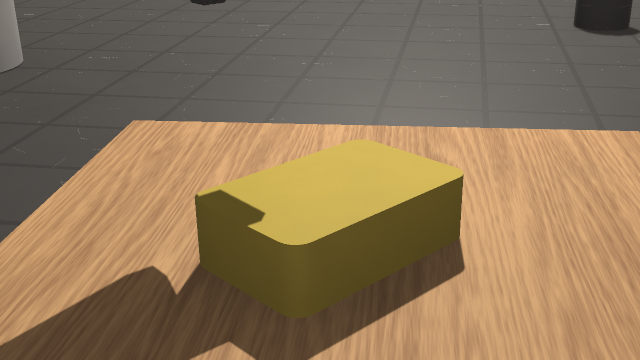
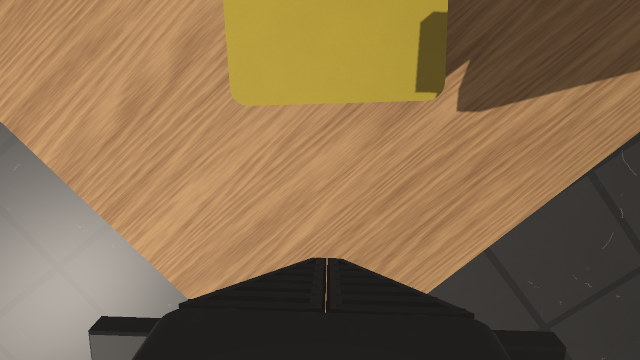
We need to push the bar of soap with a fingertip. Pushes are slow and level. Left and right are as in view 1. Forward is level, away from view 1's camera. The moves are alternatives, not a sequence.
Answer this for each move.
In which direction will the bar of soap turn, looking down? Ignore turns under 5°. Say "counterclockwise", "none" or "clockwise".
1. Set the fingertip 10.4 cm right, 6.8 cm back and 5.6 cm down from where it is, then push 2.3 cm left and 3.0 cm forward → counterclockwise
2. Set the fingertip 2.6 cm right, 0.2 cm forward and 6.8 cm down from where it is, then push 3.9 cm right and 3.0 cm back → clockwise
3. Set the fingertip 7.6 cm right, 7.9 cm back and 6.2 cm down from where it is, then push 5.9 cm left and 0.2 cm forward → clockwise
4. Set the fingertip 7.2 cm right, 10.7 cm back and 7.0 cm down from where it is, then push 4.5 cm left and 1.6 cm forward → clockwise
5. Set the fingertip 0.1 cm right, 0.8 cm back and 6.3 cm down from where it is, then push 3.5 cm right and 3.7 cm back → none
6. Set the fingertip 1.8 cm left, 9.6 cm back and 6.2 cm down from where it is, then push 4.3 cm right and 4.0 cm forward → clockwise
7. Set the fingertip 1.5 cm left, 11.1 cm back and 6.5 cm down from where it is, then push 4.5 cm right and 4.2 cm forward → none
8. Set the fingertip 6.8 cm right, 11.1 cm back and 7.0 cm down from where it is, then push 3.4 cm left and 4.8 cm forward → clockwise
